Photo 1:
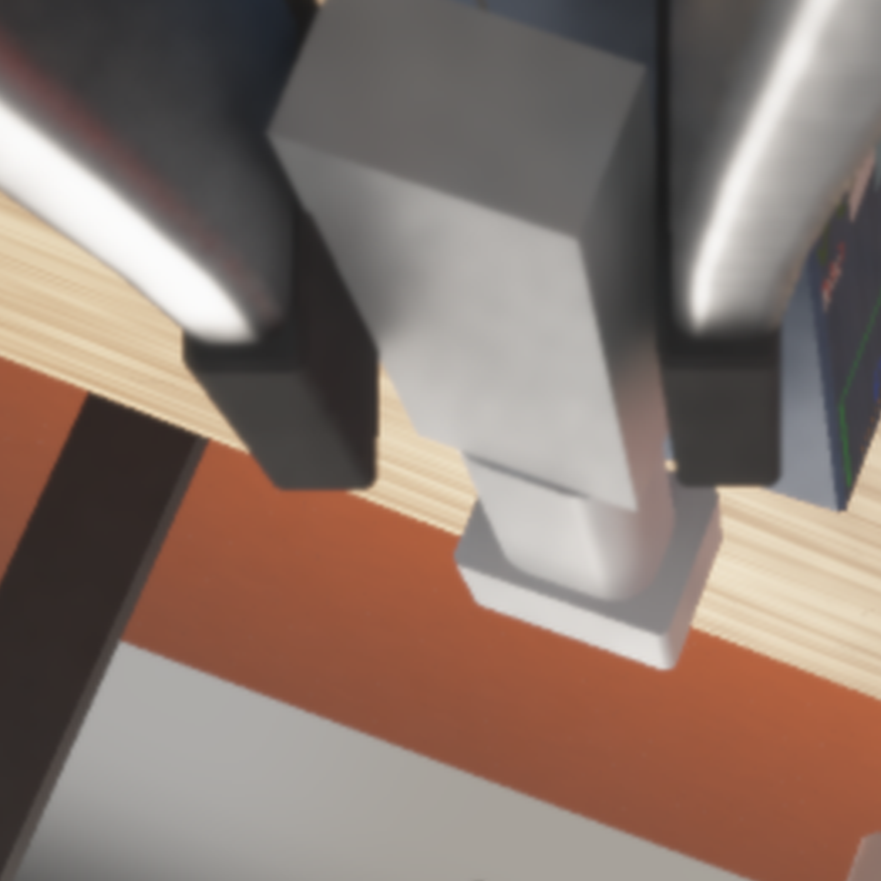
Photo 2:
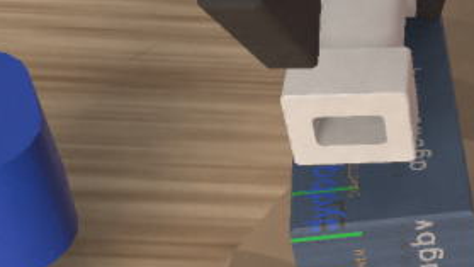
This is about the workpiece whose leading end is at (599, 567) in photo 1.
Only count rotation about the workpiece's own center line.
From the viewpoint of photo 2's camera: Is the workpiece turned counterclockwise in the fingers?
Yes
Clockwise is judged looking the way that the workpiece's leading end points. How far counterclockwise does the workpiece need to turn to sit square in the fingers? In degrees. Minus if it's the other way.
+20.4
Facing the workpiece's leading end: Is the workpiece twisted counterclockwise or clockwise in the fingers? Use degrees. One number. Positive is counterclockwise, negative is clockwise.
+20.4
